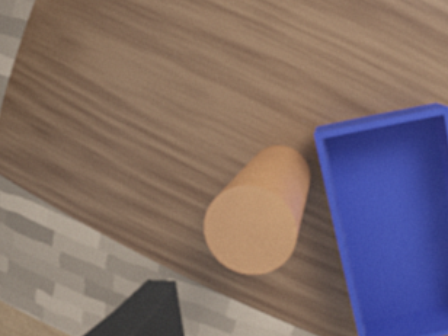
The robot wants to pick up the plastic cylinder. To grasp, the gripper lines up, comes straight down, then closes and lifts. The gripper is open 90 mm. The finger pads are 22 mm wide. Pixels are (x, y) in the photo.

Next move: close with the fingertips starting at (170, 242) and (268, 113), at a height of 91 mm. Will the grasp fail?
Yes
